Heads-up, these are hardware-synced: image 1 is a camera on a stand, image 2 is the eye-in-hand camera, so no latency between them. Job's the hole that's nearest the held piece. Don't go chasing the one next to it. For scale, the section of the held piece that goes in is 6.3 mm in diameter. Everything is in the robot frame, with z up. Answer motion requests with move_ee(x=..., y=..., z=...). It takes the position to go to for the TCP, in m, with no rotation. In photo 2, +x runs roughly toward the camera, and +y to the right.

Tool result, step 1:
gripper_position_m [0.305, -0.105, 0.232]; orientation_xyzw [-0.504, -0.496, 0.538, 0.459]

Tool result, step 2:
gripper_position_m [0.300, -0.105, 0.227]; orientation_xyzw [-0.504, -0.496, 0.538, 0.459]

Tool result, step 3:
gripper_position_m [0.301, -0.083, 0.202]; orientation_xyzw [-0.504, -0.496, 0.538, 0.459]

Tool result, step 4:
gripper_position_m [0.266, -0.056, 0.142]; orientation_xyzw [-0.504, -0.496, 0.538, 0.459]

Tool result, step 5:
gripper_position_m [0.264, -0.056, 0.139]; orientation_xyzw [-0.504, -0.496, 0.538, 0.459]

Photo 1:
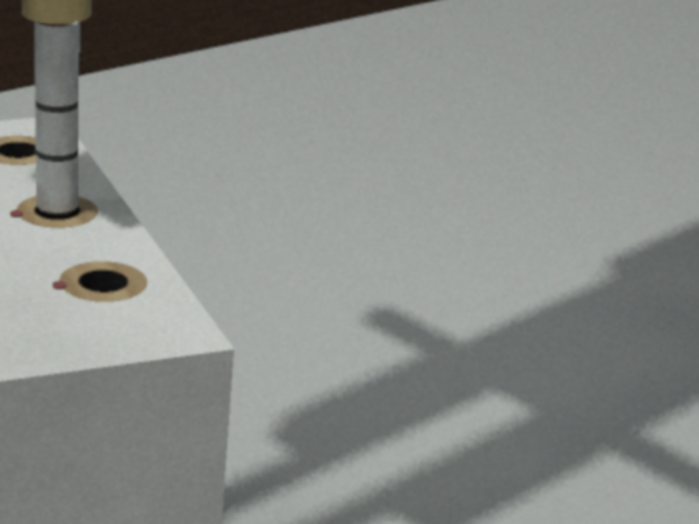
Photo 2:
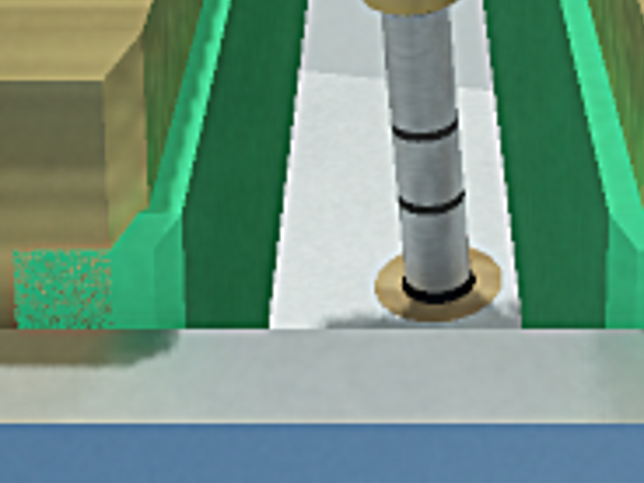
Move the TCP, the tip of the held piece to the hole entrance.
move_ee(x=0.264, y=-0.056, z=0.139)
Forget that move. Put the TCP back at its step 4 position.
move_ee(x=0.266, y=-0.056, z=0.142)
